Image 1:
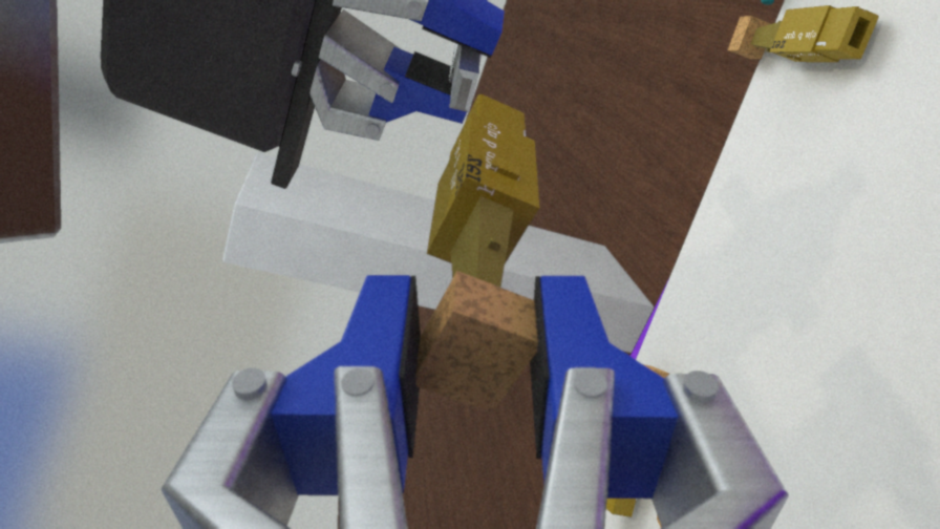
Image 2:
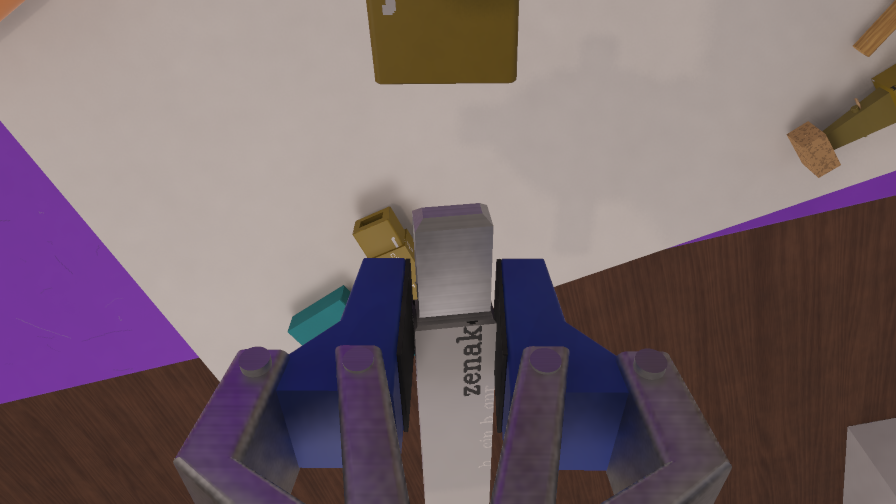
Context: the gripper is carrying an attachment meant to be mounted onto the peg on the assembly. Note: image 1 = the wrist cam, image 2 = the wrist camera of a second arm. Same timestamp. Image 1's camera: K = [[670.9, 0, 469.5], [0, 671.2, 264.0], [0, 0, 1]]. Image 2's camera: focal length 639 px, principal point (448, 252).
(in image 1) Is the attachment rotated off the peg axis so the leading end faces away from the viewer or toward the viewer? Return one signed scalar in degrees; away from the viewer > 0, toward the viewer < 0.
2

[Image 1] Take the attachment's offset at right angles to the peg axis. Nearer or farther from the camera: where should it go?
nearer

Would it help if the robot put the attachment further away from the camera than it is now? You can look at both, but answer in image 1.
No

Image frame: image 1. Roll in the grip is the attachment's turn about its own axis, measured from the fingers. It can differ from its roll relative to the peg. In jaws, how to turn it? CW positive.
-25°

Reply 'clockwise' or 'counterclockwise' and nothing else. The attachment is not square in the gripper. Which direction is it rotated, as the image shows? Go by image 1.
clockwise

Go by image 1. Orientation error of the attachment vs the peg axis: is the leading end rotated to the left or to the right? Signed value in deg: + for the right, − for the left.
1

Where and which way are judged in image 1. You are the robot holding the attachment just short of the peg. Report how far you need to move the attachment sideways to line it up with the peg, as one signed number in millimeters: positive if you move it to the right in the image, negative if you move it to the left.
-7 mm

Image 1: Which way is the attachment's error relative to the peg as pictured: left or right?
Right

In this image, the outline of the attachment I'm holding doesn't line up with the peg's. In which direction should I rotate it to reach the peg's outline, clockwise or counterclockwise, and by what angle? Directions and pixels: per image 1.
Counterclockwise, 10°.

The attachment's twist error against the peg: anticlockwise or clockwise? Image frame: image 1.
The twist error is clockwise.

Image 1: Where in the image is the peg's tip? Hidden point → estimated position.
(463, 93)

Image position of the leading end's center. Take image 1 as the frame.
(486, 134)

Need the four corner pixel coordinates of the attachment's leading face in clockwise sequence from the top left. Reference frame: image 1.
(479, 92), (525, 113), (493, 173), (448, 154)

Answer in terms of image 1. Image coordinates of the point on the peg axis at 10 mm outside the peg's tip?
(462, 108)

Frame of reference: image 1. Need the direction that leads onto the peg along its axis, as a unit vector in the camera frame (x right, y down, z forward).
[0.03, -0.62, 0.78]

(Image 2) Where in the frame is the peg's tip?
(451, 210)

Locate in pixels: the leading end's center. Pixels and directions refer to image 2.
(447, 65)

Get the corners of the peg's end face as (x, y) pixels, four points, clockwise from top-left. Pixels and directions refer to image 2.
(421, 207), (479, 202), (482, 213), (423, 218)

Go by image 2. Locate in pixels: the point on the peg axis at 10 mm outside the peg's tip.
(451, 154)

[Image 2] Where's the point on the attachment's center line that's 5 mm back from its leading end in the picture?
(446, 31)

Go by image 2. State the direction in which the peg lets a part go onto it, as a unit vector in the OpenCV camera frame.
[0.02, 0.79, 0.61]

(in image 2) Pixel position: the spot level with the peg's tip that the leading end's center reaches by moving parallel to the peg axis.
(449, 186)

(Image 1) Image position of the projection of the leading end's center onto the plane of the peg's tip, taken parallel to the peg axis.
(487, 100)

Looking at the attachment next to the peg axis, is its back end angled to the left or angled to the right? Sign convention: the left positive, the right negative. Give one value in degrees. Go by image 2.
1
